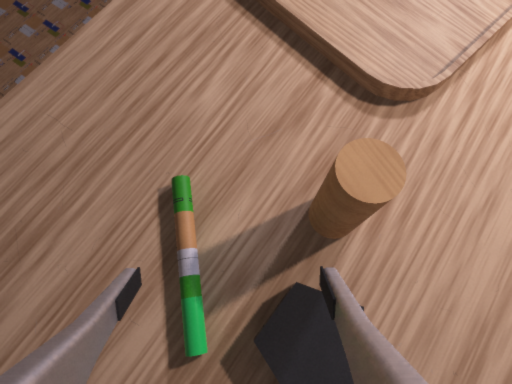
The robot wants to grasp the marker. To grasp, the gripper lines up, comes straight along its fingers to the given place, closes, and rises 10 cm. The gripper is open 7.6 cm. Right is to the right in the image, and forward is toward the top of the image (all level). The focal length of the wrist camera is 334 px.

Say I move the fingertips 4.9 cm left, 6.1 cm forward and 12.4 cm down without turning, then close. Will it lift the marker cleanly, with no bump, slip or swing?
Yes.

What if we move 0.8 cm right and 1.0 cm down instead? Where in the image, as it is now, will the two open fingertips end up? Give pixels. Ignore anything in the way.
[165, 278] and [332, 277]

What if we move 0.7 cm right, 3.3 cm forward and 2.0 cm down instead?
[174, 214] and [322, 213]
